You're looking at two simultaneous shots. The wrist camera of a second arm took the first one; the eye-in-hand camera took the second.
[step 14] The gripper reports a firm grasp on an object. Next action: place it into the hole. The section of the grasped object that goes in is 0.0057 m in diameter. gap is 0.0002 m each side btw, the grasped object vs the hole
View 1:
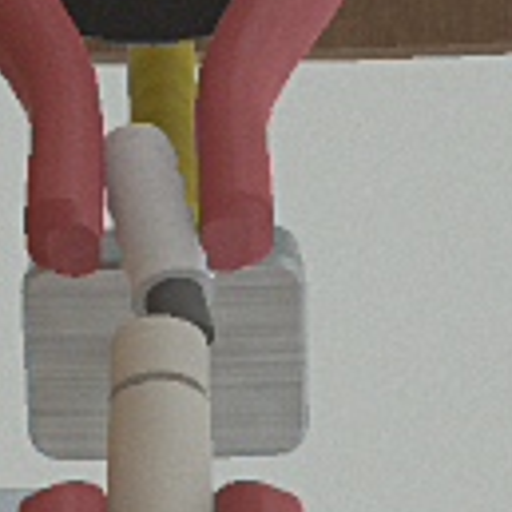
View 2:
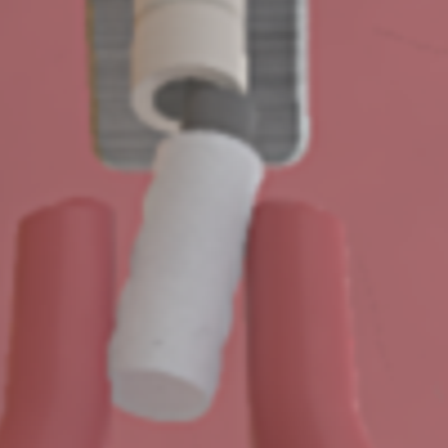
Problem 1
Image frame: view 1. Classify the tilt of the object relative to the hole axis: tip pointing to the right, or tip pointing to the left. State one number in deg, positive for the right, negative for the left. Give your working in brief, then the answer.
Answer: Tip at [185, 340]
20 mm back along its center line: [144, 193]
If it were straight, that would be at [181, 192]
The difference has a component of 36.8 px to the left
At about 9.87 px/mm, that's 36.8 / 9.87 = 3.7 mm
Its back end leans asin(3.7 / 20) = 11° that way, so its tip points to the right
Final answer: 11
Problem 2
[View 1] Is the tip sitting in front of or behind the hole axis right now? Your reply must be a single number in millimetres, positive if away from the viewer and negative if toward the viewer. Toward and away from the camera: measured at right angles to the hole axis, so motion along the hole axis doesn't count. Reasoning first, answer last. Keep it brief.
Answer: Tip at [185, 340], hole at [158, 347]
Gap along the axis ≈ 0.7 mm
Pushed straight in, it lands at [186, 345]
Its miss has a component of 0.9 px toward the viewer
Scale that way ≈ 6.86 px/mm
Offset = 0.9 / 6.86 = 0.1 mm
Final answer: -0.1
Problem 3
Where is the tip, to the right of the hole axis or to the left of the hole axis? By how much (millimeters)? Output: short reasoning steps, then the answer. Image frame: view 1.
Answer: Tip at [185, 340], hole at [158, 347]
Gap along the axis ≈ 0.7 mm
Pushed straight in, it lands at [186, 345]
Its miss has a component of 27.6 px to the right
Scale that way ≈ 10.87 px/mm
Offset = 27.6 / 10.87 = 2.5 mm
Final answer: 2.5 mm right
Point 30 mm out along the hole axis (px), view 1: [155, 133]
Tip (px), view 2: [221, 107]
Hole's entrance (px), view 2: [189, 100]
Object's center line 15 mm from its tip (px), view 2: [186, 262]
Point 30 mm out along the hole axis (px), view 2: [190, 429]
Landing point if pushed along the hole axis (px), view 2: [221, 101]
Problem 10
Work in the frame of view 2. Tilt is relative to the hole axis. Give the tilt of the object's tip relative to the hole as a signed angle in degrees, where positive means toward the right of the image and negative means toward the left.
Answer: +11°
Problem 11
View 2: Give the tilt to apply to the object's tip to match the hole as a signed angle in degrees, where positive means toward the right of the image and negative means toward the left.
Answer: -11°
